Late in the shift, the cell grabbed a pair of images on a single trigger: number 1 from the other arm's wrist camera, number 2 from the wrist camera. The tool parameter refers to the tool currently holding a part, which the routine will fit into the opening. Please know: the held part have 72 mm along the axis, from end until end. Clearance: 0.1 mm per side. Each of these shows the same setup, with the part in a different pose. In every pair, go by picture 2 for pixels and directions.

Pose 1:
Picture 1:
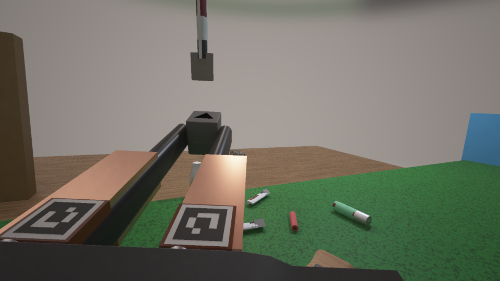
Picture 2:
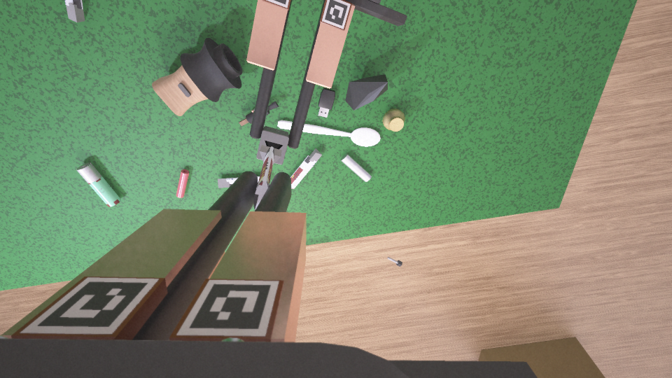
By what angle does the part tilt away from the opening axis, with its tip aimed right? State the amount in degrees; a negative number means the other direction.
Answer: +1
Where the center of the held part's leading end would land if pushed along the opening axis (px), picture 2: [272, 145]

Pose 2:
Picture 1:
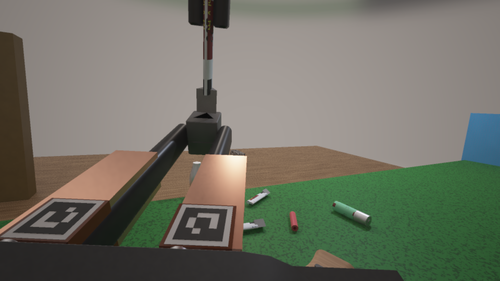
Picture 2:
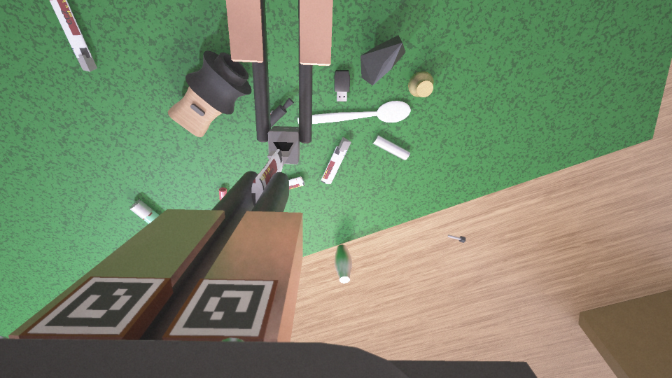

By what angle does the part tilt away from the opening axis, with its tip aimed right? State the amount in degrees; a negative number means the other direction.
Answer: +3
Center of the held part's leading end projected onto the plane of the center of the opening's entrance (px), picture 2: [282, 155]

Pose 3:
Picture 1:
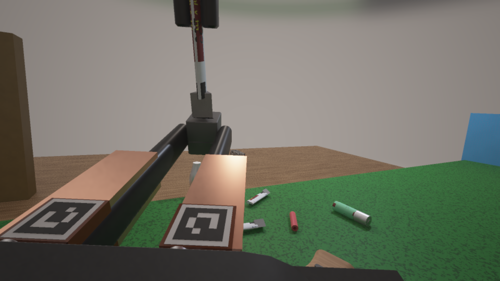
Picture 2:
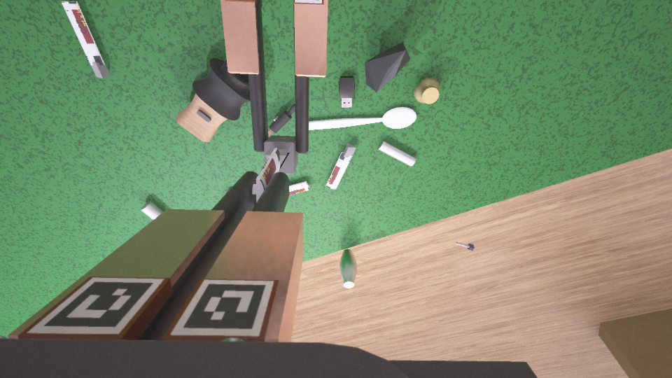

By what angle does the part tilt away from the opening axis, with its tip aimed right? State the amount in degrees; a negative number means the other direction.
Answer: -2
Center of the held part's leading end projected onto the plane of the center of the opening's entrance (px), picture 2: [279, 154]
